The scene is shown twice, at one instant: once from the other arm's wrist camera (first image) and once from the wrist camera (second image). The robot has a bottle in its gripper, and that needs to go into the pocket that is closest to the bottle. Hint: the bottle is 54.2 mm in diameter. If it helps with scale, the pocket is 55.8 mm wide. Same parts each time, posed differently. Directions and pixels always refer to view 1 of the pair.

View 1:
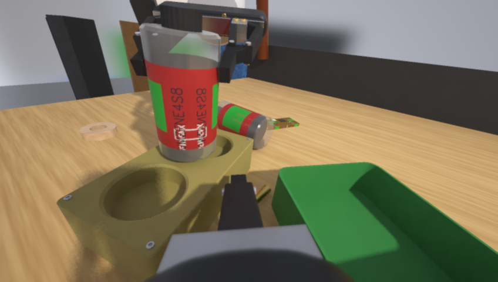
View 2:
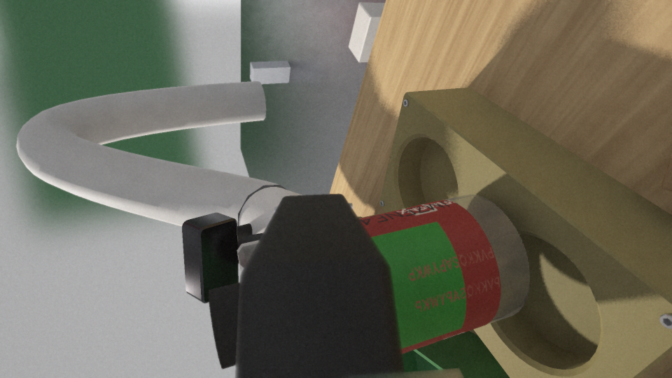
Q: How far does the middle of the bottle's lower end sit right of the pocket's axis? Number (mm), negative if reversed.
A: -19
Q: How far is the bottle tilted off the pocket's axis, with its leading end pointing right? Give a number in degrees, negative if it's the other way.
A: -1
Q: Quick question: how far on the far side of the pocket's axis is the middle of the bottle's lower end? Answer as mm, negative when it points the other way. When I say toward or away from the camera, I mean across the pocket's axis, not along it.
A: -15
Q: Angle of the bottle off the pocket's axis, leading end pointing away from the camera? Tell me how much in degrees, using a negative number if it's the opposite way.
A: 5
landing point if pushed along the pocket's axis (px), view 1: (189, 151)

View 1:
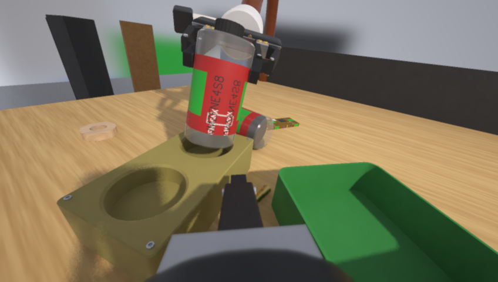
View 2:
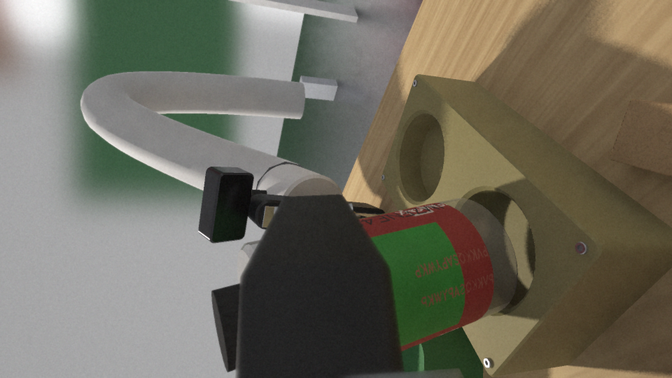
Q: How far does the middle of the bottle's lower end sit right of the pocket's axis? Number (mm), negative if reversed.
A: 3
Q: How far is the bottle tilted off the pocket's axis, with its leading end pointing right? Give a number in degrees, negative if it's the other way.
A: -10
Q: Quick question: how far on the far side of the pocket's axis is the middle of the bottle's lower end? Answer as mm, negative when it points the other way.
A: -1
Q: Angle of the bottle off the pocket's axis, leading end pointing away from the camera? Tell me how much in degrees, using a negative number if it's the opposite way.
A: -8
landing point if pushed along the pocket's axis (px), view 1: (209, 143)

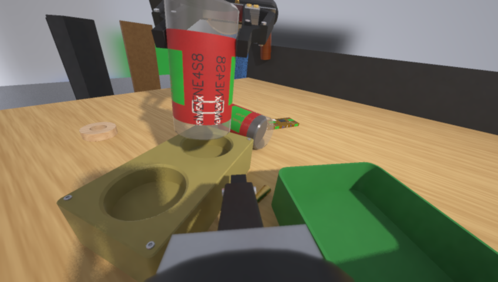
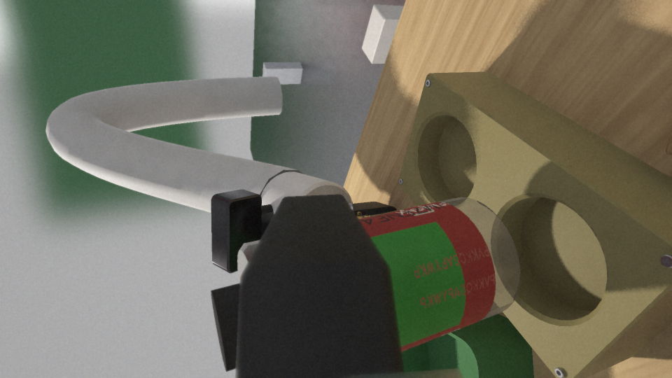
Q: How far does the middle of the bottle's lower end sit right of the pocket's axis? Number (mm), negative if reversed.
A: -4
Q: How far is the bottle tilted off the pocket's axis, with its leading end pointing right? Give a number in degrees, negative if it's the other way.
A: -1
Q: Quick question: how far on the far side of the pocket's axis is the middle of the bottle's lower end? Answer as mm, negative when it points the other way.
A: -14
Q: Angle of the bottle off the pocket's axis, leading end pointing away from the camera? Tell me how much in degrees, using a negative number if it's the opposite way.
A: -2
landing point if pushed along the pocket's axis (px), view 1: (203, 150)

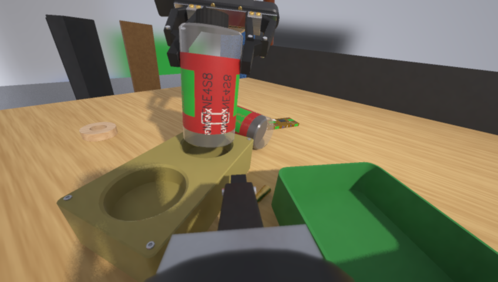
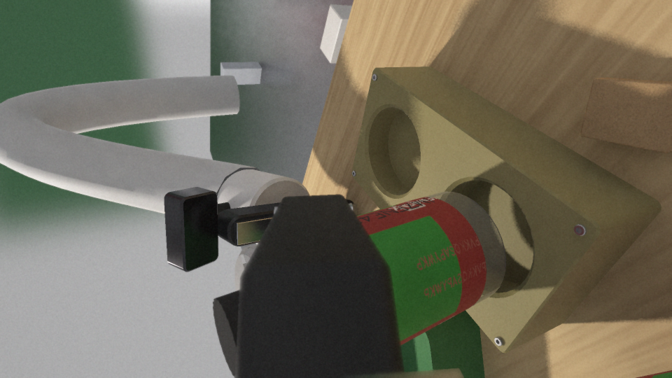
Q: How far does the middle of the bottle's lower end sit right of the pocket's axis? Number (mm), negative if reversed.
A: 3
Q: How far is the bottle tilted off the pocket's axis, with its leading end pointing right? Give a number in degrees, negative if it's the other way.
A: -2
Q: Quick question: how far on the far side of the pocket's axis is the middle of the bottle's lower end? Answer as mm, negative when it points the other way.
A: -4
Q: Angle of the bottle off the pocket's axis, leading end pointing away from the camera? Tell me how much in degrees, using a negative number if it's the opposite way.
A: -5
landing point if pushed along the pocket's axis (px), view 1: (209, 145)
